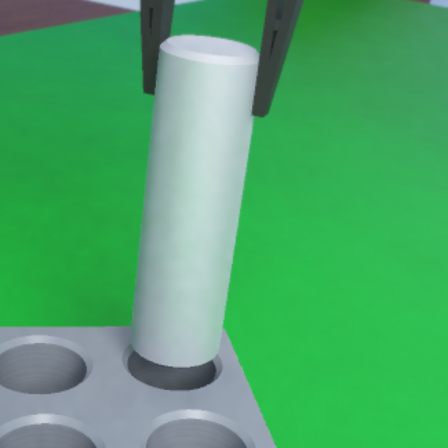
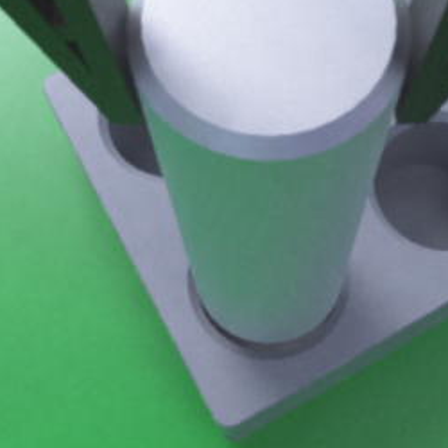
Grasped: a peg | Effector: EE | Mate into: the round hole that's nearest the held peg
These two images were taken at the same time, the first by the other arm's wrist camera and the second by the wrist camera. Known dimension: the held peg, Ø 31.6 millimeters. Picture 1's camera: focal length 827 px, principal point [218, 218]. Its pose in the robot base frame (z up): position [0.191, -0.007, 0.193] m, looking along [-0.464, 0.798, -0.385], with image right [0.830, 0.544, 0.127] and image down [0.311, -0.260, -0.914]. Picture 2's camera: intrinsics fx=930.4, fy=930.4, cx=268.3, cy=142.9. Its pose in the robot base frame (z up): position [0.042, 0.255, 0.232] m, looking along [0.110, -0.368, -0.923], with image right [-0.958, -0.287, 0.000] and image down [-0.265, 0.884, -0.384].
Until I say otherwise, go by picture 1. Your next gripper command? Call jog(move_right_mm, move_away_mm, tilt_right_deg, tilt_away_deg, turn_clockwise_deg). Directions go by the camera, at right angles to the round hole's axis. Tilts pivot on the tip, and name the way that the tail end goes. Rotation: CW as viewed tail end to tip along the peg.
jog(0.0, 0.0, 0, 0, 0)
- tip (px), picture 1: [174, 346]
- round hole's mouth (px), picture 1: [172, 361]
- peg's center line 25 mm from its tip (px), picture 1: [182, 284]
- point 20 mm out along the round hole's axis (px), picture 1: [178, 312]
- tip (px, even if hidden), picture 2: [268, 270]
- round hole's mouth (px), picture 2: [268, 278]
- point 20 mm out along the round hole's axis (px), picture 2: [268, 253]
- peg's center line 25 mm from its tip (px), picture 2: [268, 237]
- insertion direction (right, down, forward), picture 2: [0.00, 0.38, 0.92]
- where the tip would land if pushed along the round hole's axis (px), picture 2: [268, 277]
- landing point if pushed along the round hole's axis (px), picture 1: [172, 361]
